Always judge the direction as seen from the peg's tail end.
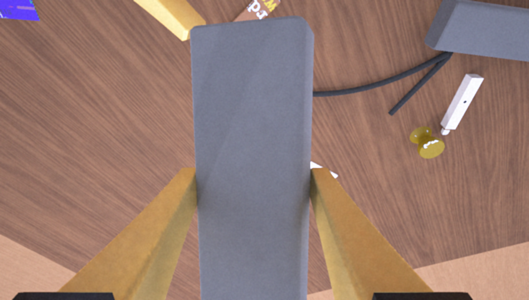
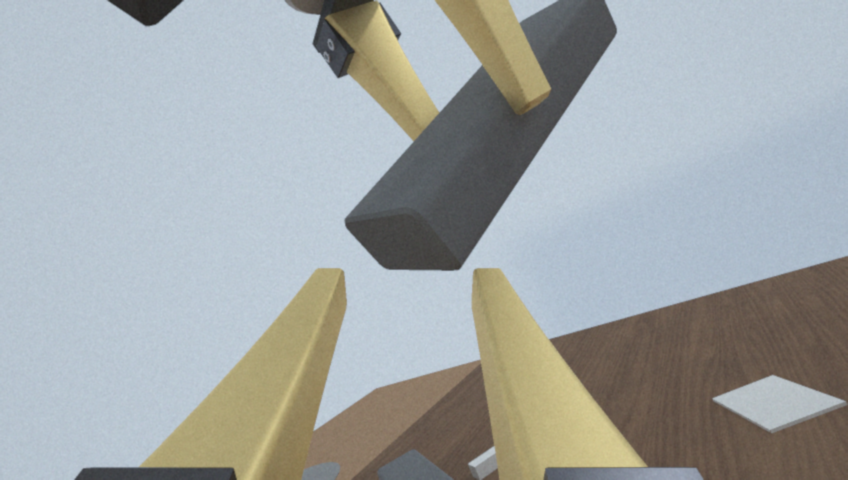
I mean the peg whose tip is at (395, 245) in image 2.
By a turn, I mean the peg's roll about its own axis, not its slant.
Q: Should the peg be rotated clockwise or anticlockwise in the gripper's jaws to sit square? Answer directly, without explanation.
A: clockwise
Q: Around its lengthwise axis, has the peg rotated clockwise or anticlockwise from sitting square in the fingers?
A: anticlockwise
